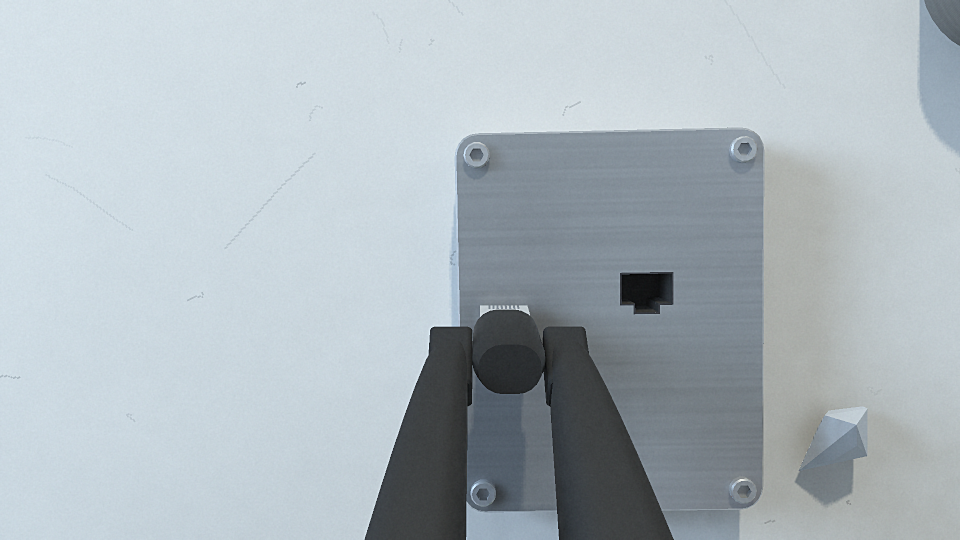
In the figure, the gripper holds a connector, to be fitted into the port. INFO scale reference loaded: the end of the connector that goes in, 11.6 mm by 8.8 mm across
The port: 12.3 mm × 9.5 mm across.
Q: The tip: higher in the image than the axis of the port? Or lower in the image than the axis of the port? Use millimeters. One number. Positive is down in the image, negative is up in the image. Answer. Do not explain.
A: +7
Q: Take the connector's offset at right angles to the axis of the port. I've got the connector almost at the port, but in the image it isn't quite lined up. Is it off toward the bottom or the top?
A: bottom
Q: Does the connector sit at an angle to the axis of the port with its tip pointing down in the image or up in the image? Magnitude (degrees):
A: up, 7 degrees
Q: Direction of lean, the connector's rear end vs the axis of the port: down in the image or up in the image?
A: down
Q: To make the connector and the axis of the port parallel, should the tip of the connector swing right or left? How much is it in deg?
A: right, 1 degree
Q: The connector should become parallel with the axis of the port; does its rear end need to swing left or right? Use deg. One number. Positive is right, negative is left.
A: -1
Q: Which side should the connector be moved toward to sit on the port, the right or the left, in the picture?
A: right
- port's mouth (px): (646, 288)
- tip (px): (503, 318)
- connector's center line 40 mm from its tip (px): (509, 368)
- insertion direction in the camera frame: [0.02, -0.06, 1.00]
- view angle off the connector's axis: 14 degrees
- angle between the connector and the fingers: 31 degrees
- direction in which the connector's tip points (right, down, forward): [0.00, -0.18, 0.98]
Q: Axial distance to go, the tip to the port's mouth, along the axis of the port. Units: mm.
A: Unclear when looking along the axis: roughly 0 to 13 mm. A side view would help.
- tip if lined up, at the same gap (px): (648, 289)
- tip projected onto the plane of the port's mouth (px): (503, 317)
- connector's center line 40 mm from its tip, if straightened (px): (505, 344)
